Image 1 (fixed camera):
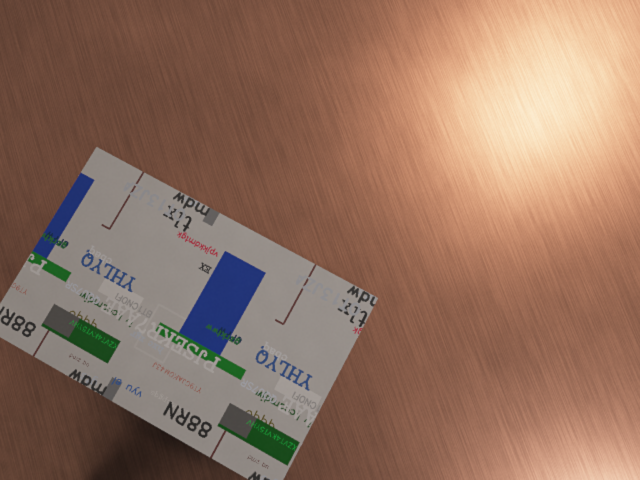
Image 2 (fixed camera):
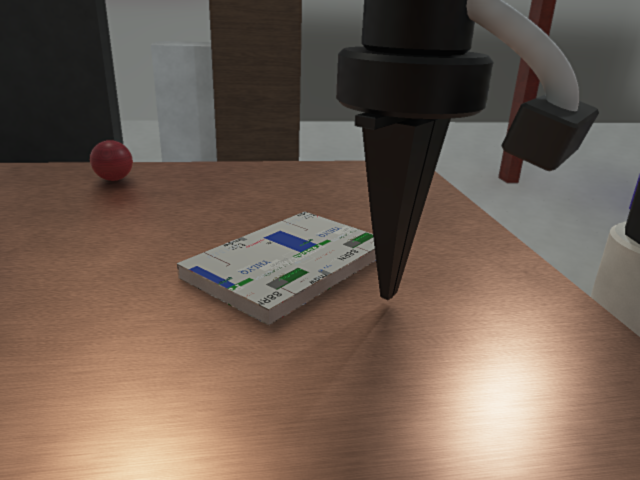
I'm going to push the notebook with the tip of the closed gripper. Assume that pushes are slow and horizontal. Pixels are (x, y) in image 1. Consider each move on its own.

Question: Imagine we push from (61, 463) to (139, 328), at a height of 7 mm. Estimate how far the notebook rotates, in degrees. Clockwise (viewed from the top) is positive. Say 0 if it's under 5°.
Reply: 6

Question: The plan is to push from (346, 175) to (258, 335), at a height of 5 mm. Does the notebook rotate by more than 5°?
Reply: Yes

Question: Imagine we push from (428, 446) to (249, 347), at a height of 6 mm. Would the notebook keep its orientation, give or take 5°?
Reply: Yes

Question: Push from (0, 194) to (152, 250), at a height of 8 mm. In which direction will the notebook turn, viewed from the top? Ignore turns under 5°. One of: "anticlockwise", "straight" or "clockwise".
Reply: clockwise

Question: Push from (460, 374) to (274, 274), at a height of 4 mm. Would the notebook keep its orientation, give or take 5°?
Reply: No
